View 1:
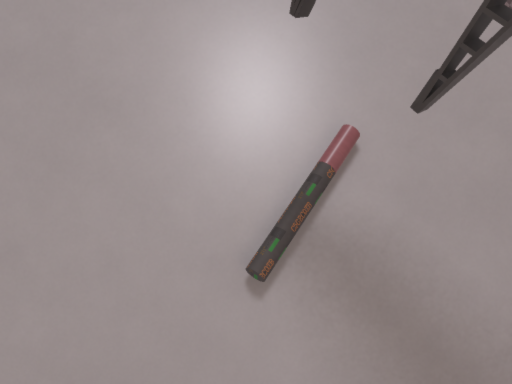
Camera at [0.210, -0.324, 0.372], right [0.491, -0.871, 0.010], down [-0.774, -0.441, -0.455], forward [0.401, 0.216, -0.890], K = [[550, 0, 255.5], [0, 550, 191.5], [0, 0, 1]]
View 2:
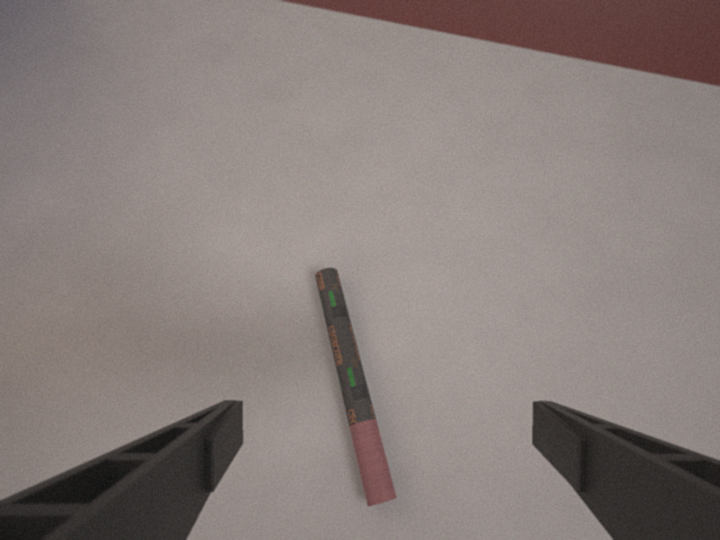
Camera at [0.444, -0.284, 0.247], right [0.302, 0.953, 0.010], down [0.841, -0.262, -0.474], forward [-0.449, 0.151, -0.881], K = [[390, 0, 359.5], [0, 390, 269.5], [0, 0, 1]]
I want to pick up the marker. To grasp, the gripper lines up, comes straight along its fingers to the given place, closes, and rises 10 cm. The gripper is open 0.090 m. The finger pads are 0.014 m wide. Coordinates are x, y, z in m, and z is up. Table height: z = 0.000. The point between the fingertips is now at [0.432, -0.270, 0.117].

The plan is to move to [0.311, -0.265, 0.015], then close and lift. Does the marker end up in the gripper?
No.
